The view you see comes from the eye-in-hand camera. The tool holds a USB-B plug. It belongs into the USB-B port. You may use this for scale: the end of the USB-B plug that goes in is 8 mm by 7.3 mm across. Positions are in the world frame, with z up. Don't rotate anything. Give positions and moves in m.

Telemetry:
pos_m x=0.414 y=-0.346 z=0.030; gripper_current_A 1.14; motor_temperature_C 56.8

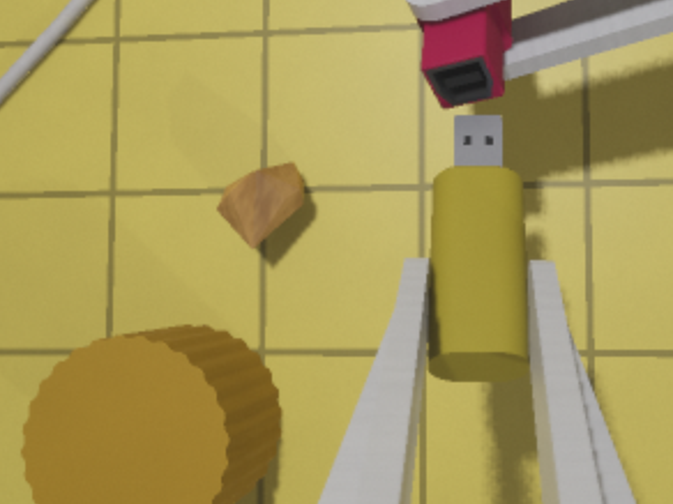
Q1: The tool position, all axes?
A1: x=0.414 y=-0.346 z=0.030
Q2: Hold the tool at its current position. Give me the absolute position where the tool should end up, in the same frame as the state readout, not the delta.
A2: x=0.414 y=-0.346 z=0.030
